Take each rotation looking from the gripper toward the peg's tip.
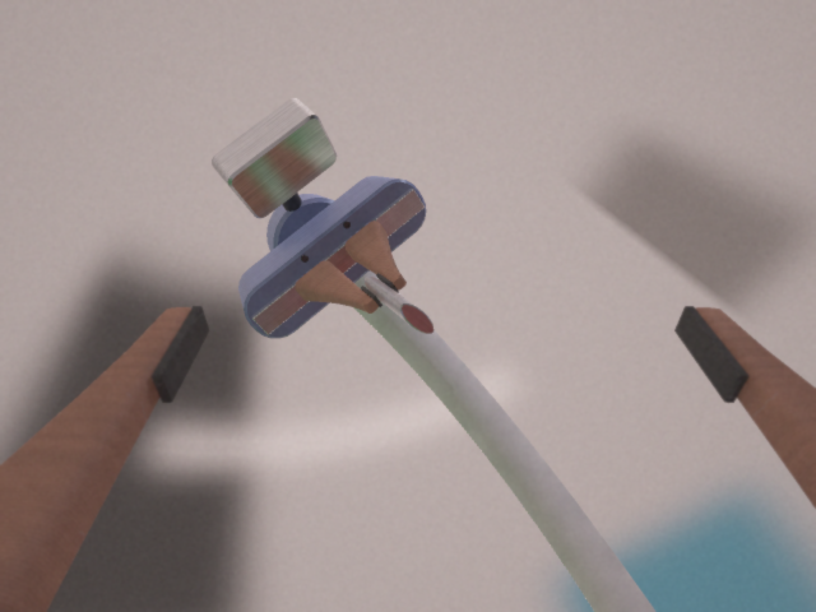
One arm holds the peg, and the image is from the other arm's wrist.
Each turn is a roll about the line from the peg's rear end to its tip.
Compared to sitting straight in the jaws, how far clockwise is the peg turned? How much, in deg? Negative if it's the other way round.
+11
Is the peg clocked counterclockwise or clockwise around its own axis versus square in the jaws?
clockwise
